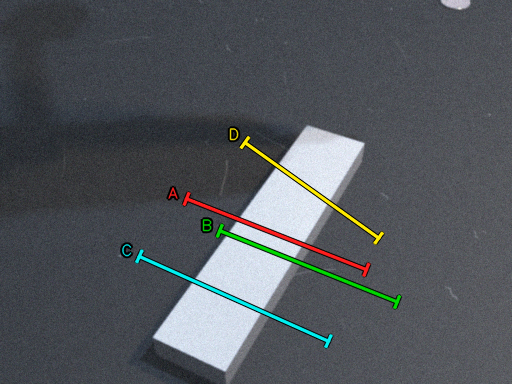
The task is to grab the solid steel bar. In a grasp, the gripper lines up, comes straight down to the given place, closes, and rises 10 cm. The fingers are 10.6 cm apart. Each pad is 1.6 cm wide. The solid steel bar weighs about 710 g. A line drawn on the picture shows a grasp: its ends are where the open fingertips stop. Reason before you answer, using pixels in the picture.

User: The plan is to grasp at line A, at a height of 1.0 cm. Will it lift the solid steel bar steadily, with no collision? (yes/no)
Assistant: Open fingertips: (186, 198) and (366, 269)
Way in: clear.
The fingers overlap it by 0.5 cm from their tips.
Width at the pads: 3.6 cm
Once gripped, the pads press on it head-on.
Weight: about 710 g
Center of mass: (273, 236), 0.0 cm horizontally from the middle of where it's gripped
The pads can hold that.
Answer: yes
